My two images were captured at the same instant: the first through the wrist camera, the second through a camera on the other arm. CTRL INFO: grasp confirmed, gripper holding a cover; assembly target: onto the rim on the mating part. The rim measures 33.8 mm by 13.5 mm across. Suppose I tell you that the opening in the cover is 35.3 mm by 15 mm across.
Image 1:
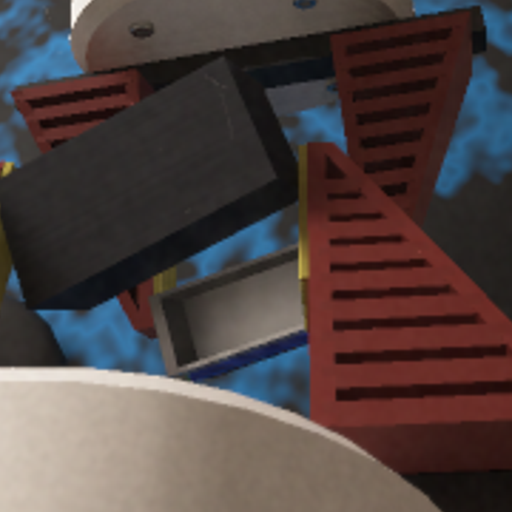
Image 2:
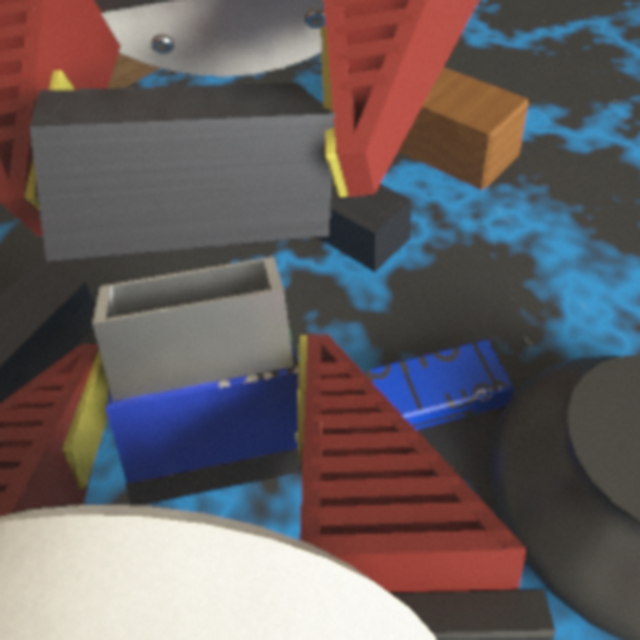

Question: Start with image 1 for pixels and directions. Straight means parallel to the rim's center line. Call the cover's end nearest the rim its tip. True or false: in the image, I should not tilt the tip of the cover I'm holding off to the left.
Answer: False

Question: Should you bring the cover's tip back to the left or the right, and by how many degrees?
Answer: The left, 8°

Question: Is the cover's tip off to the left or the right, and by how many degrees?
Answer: The right, 8°

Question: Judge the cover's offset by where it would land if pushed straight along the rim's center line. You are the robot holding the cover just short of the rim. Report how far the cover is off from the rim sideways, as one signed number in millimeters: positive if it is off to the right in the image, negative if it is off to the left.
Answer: -7.9 mm

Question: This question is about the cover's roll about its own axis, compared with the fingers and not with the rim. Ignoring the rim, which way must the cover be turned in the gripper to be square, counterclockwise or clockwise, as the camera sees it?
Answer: It must be turned clockwise in the gripper.

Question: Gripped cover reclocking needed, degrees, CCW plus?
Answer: -22°

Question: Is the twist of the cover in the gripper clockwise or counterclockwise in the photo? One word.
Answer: counterclockwise

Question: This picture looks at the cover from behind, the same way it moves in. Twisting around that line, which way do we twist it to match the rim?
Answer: Clockwise.

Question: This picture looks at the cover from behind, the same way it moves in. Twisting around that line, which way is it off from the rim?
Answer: Counterclockwise.

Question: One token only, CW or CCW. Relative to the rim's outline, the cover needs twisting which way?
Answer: CW

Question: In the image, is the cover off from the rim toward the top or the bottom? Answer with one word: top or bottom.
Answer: top
